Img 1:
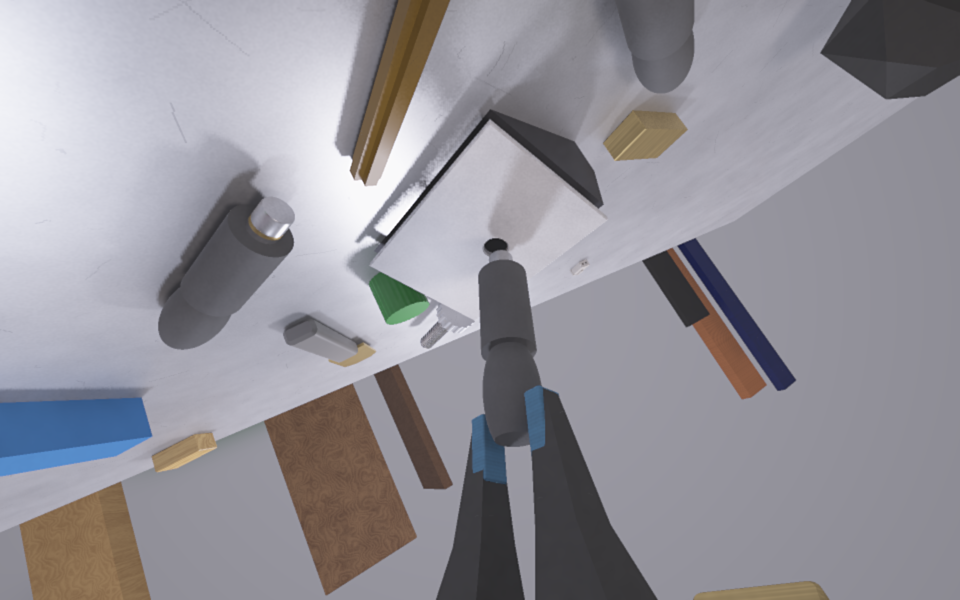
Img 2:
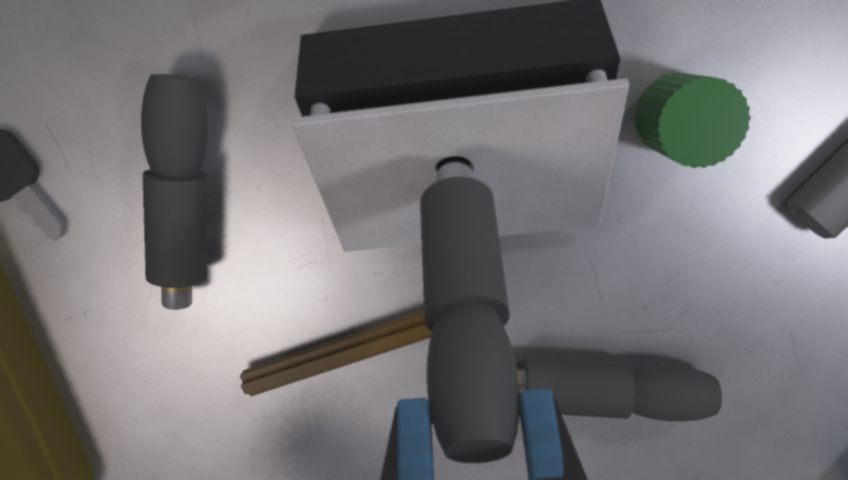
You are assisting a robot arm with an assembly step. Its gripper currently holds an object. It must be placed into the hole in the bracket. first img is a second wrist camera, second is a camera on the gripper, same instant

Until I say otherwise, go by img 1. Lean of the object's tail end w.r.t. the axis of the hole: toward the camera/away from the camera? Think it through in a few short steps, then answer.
If it were straight, the object would be seen about 43° from end-on
It's seen about 46° from end-on
Its tail end leans 46 - 43 = 3° away from the camera, so its tip points toward the camera
=> away

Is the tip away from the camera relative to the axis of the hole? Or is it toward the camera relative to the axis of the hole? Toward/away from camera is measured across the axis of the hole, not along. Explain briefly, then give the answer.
Img 1: tip at (500, 258), hole at (495, 248)
Img 2: tip at (454, 174), hole at (453, 169)
Let g be the gap along the axis, d the offset away from img 1's camera, and s the offset to the right in img 1
s ≈ 2.0 mm
In img 1 it looks 4.2 mm out along the axis: 0.66 g + 0.75 d - 0.01 s = 4.2
In img 2 it looks 1.5 mm out along the axis: 0.76 g - 0.43 d - 0.49 s = 1.5
Solving: g = 4.3 mm, d = 1.8 mm
=> away

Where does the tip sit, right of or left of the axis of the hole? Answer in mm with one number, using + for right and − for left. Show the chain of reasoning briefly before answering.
Tip at (500, 258), hole at (495, 248)
Gap along the axis ≈ 4.2 mm
Pushed straight in, it lands at (500, 251)
Its miss has a component of 4.8 px right
Scale that way ≈ 2.4 px/mm
Offset = 4.8 / 2.4 = 2.0 mm
=> 2.0

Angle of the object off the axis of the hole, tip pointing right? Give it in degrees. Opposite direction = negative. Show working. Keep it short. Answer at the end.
Tip at (500, 258)
50 mm back along its center line: (510, 365)
If it were straight, that would be at (500, 361)
The difference has a component of 9.6 px right
At about 3.01 px/mm, that's 9.6 / 3.01 = 3.2 mm
Its tail end leans asin(3.2 / 50) = 4° that way, so its tip points left
=> -4
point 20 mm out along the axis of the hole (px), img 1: (495, 282)
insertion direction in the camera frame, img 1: [0.03, -0.75, 0.66]
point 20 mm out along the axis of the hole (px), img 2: (459, 228)
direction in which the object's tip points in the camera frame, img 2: [-0.03, -0.78, 0.62]
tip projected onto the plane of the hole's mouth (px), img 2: (453, 163)

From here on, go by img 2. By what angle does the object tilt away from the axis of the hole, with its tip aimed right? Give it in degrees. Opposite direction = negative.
0

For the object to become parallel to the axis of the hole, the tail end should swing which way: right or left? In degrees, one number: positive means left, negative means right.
0
